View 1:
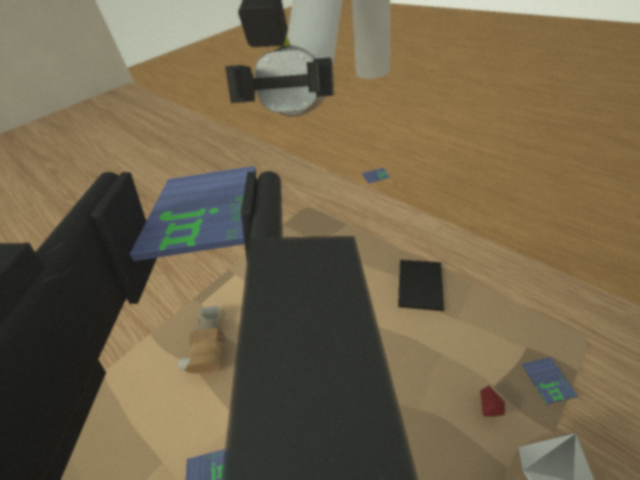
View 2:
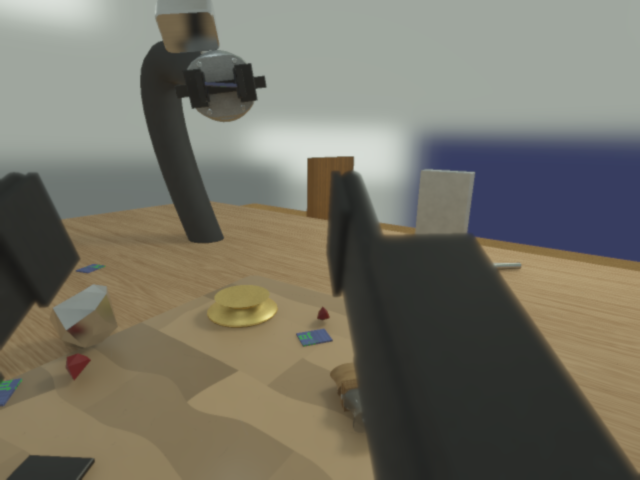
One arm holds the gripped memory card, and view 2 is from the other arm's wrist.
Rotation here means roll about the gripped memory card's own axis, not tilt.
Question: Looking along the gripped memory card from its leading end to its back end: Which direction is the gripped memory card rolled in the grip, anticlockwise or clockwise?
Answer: Clockwise

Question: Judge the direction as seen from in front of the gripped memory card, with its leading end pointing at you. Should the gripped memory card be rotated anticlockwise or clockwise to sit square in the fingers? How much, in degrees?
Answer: Anticlockwise, 9 deg

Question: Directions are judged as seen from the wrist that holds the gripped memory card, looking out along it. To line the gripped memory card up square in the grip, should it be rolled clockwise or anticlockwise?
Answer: Clockwise

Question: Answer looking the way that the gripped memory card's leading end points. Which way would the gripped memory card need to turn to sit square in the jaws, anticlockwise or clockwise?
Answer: Clockwise
